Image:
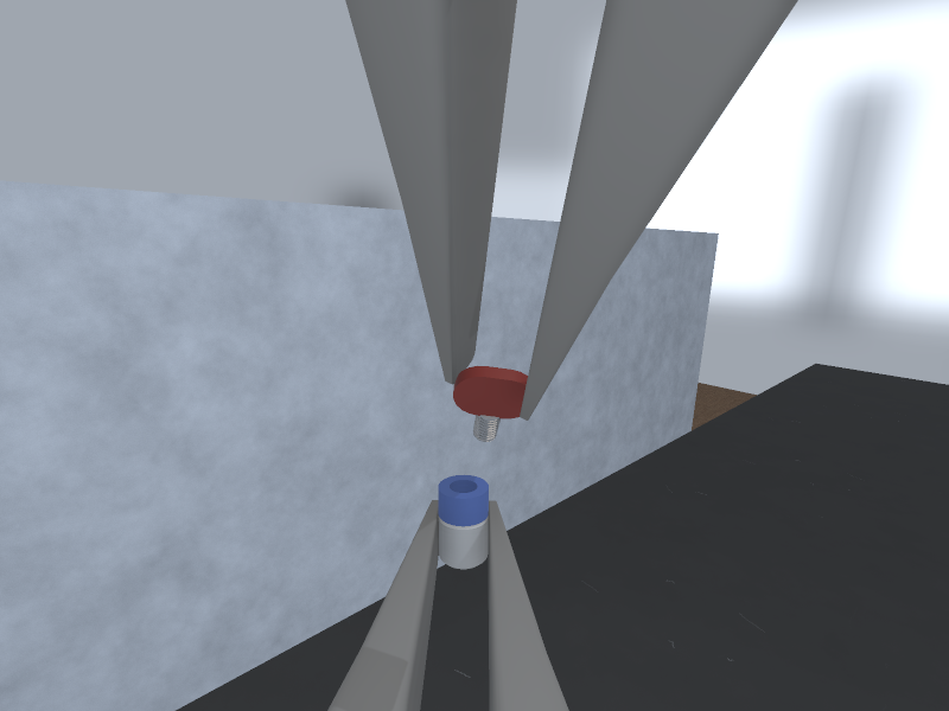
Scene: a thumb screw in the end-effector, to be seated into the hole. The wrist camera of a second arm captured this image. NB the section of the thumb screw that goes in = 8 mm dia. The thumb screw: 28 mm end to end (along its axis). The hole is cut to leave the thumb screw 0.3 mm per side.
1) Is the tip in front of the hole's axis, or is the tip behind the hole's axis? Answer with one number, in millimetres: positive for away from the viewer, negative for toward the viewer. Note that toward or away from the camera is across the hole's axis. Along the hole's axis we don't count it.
15

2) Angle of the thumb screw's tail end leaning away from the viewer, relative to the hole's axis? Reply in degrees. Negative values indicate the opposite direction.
-30

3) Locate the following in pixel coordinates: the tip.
(484, 432)

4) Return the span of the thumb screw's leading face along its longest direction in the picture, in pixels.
24 px

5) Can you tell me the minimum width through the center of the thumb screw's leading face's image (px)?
18 px

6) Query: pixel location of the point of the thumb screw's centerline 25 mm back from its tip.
(497, 379)

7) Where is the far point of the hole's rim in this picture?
(463, 479)

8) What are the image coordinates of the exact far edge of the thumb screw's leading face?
(485, 423)

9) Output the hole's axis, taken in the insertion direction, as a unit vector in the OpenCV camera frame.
[0.00, 0.97, 0.24]

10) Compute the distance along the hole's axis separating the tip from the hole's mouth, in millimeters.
11 mm

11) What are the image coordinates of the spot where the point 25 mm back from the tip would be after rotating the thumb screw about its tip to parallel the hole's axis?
(485, 357)

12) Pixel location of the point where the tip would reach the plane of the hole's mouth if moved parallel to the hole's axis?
(484, 465)
